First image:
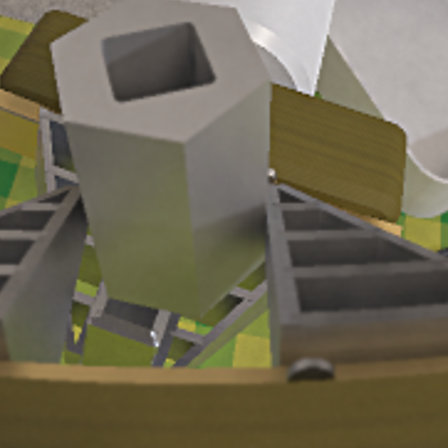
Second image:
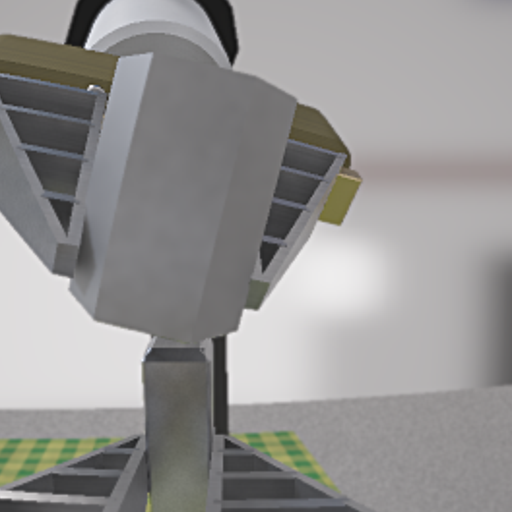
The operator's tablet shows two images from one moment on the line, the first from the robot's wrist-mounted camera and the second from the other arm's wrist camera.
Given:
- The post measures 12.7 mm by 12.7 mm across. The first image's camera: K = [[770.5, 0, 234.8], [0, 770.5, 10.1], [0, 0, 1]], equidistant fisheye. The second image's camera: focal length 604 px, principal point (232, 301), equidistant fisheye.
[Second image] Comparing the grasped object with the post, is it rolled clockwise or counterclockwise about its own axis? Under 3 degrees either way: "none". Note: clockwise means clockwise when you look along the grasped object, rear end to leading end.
Counterclockwise
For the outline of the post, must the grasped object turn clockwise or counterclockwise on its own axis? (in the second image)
Clockwise
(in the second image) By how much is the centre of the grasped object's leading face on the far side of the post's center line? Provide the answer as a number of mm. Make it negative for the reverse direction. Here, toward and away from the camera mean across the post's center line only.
-8.0
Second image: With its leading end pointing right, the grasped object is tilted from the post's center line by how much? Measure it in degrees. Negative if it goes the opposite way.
-14
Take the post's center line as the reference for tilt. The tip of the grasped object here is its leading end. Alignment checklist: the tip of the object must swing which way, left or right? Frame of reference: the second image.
right
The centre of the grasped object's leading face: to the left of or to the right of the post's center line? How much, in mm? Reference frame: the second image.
Left, 4.5 mm
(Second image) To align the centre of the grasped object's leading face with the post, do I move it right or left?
Right
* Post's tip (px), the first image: (135, 300)
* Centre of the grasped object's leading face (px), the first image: (176, 244)
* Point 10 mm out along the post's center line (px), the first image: (142, 271)
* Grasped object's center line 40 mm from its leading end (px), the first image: (156, 64)
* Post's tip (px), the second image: (178, 340)
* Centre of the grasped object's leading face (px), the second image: (151, 312)
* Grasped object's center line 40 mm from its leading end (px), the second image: (206, 81)
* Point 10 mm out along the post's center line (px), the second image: (176, 288)
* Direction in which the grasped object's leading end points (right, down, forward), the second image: [-0.24, 0.94, 0.22]
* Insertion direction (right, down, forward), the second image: [0.00, 0.97, 0.24]
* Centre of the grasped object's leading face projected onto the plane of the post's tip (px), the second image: (153, 355)
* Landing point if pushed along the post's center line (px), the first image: (169, 267)
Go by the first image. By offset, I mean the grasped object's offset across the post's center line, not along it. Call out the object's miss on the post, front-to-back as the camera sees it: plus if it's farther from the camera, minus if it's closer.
+8.3 mm
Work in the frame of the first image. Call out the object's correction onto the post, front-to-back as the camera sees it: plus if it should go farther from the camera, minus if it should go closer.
-8.3 mm
